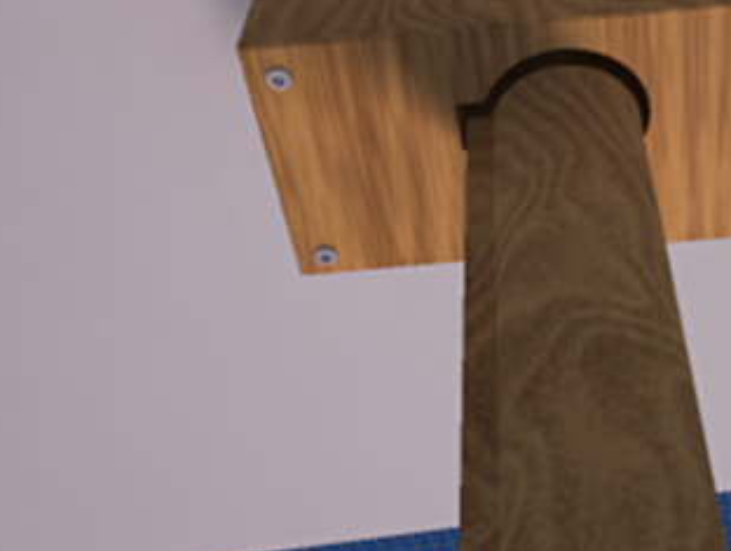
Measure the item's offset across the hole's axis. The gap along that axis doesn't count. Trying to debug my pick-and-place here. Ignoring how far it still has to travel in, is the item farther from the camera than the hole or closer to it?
Farther

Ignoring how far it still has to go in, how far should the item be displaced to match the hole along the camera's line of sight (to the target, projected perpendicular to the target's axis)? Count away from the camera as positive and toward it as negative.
-1.4 mm
